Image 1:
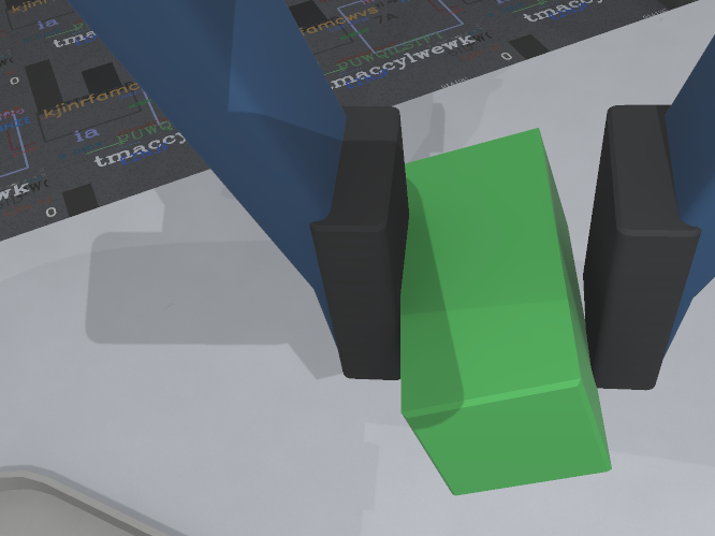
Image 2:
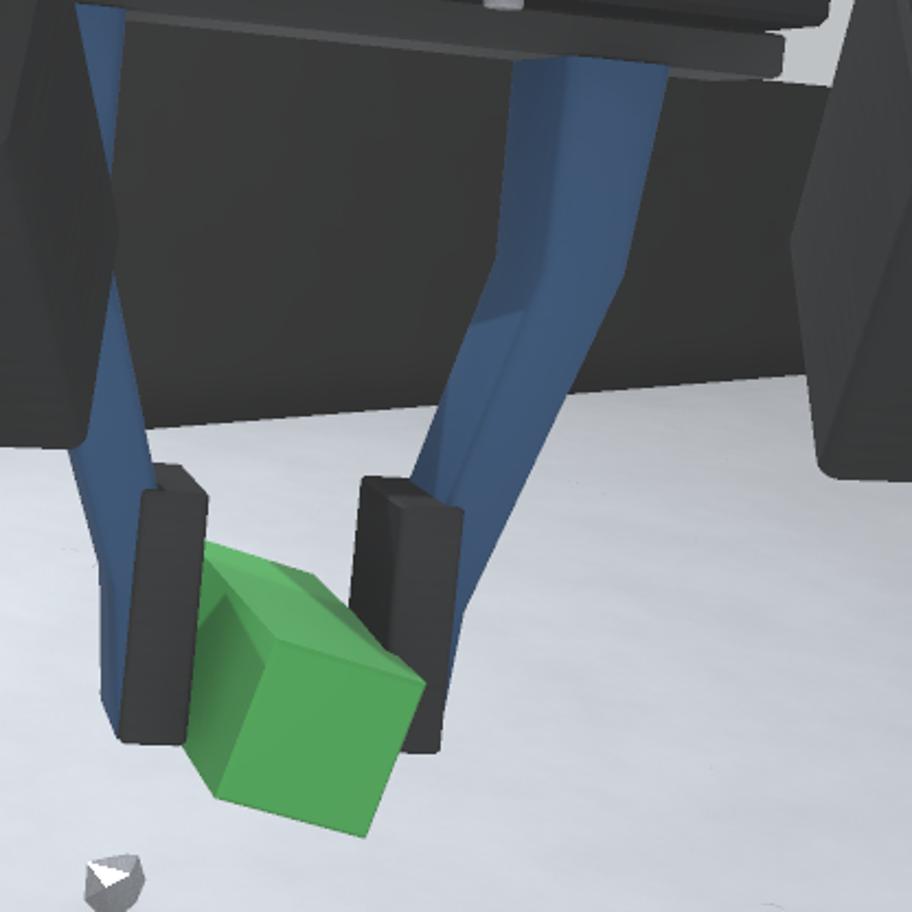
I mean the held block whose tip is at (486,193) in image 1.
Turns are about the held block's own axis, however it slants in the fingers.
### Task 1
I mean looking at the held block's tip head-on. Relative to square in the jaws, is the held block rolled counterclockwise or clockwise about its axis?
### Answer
clockwise
